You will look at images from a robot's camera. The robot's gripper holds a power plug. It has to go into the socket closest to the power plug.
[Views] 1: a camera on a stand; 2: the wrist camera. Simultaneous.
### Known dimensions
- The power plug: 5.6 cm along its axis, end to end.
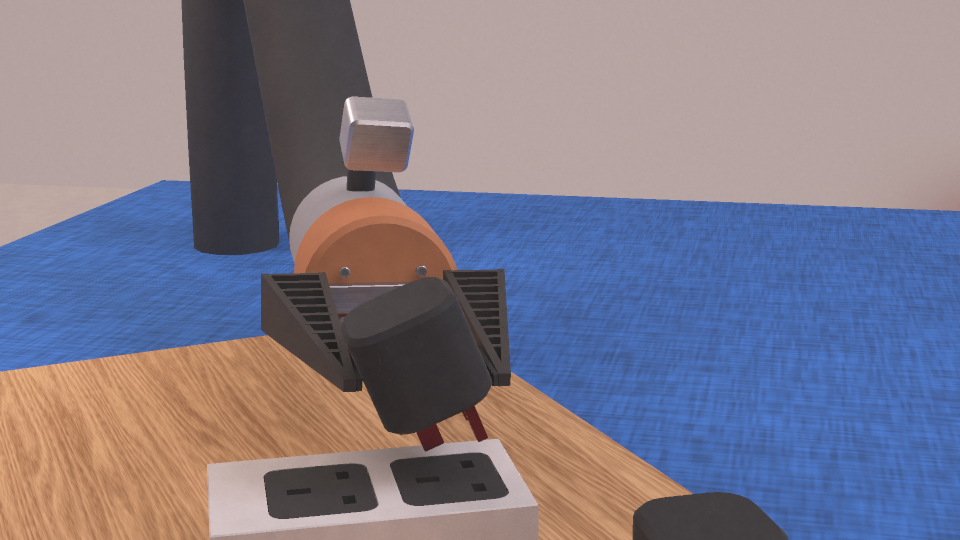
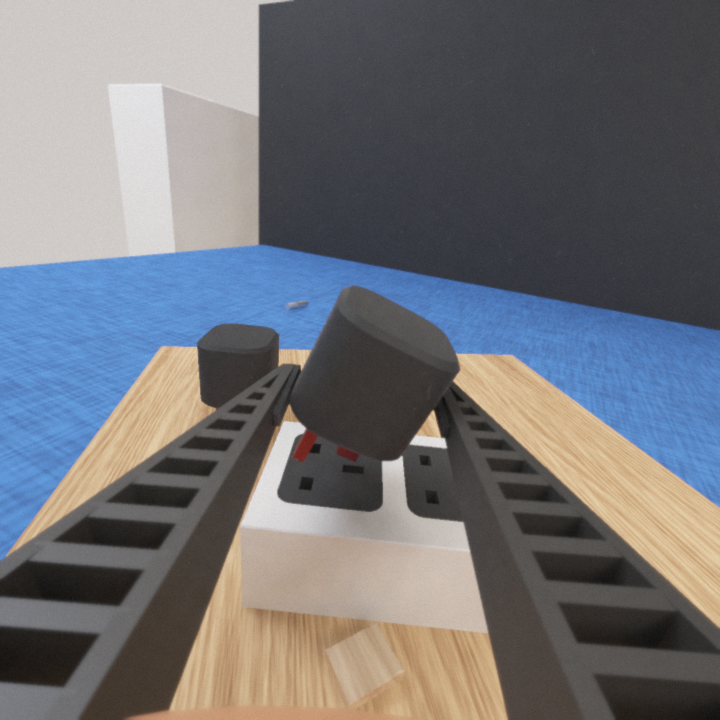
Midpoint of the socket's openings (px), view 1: (447, 477)
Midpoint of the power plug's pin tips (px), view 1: (452, 437)
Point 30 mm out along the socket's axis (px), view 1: (446, 401)
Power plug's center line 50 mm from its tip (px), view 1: (401, 320)
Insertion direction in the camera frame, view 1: [0.01, 0.97, 0.25]
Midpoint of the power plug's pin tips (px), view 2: (327, 447)
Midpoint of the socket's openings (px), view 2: (334, 467)
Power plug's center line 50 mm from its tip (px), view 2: (392, 335)
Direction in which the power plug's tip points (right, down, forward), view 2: [-0.46, 0.81, 0.36]
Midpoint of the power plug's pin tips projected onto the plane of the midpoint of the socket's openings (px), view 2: (325, 476)
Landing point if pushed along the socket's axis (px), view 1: (452, 471)

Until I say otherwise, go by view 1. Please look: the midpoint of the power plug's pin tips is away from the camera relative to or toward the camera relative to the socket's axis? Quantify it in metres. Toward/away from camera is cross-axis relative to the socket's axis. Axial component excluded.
Away, 0.006 m

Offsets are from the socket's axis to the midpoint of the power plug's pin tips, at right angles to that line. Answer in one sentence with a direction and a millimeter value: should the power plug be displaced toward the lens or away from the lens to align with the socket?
It should be displaced 6 mm toward the lens.

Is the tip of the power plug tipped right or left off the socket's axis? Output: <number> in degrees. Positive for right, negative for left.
21

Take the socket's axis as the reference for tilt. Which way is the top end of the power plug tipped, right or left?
It's tipped left.

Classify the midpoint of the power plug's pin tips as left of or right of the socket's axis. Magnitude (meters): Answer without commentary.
Right, 0.002 m

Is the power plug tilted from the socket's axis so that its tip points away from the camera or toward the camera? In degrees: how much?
Away, 4 degrees

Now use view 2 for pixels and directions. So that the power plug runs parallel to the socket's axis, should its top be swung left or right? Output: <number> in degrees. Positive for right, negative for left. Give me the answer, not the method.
-21

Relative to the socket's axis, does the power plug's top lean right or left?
Right
